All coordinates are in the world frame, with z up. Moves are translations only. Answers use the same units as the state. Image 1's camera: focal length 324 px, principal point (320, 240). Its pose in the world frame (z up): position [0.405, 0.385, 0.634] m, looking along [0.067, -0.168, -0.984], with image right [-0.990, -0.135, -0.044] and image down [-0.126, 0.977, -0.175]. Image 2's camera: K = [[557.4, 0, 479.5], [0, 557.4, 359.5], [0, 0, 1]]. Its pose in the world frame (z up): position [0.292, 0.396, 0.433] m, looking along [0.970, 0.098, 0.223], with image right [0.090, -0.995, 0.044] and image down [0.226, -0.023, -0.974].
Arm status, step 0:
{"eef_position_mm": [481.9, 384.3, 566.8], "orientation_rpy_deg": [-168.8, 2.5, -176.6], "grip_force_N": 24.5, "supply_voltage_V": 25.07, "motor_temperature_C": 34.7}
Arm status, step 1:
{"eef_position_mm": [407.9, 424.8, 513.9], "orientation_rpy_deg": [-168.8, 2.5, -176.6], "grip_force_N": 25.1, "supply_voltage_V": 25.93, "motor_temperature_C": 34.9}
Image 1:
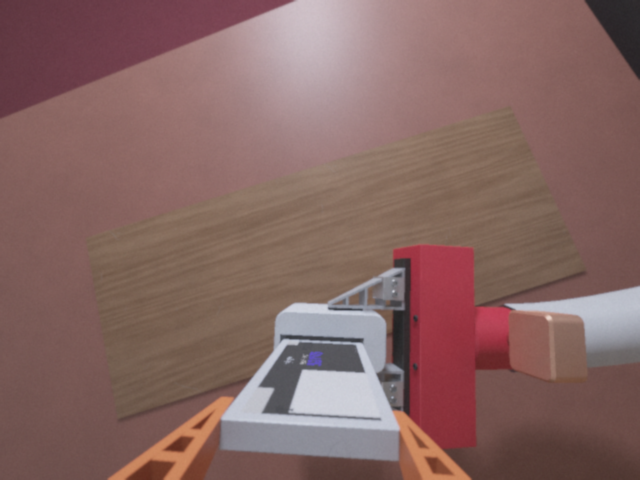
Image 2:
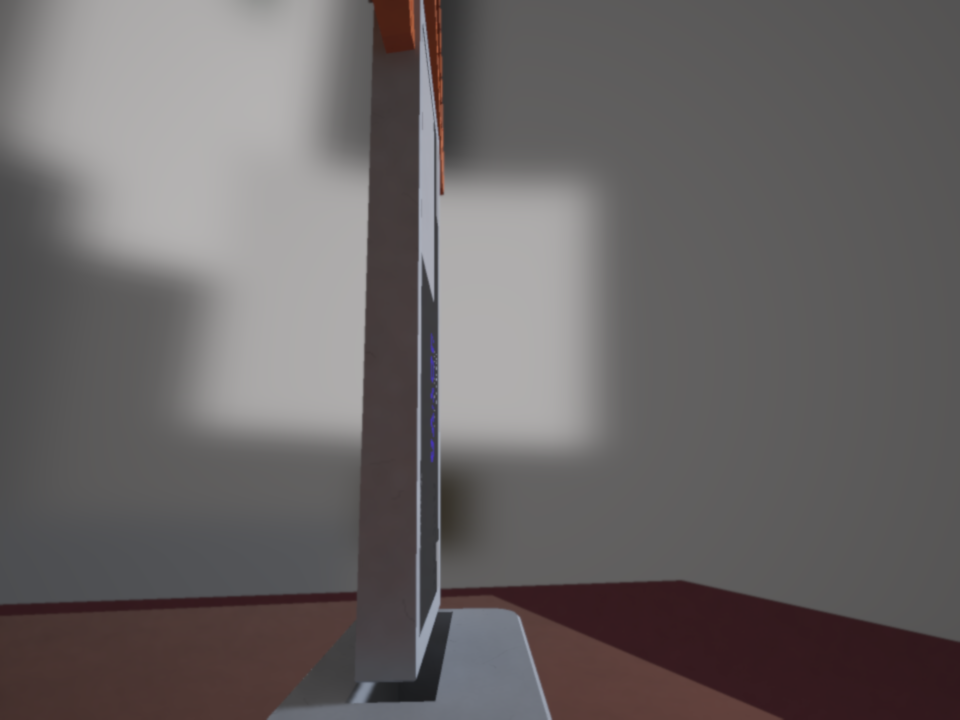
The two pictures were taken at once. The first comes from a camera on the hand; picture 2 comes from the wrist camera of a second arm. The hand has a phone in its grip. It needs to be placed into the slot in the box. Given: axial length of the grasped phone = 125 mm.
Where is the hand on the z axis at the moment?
513.9 mm
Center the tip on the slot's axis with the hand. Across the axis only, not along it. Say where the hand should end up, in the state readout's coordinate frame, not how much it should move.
[408.8, 424.0, 514.0]
